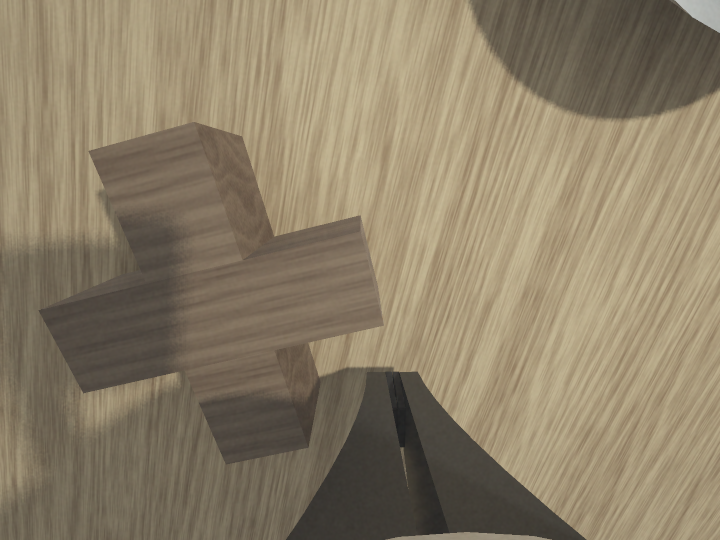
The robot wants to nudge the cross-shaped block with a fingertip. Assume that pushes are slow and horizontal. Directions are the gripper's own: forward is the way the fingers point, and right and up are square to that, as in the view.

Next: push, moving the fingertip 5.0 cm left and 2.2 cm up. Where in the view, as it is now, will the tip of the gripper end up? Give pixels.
(238, 330)

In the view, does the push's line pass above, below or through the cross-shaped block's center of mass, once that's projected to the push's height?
Below it

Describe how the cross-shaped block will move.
It slides, and turns clockwise by about 20° (seen from above).
